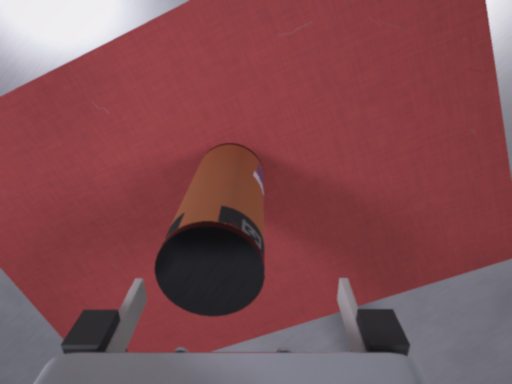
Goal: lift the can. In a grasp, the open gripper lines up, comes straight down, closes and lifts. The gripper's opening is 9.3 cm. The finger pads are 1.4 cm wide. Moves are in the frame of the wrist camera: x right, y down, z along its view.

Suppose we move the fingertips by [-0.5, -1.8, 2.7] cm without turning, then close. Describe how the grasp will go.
It's held firmly, and lifts cleanly.

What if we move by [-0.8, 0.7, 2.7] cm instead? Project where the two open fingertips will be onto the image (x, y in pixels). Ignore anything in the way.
[147, 287] and [312, 286]

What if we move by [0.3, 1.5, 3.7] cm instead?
[170, 297] and [328, 296]
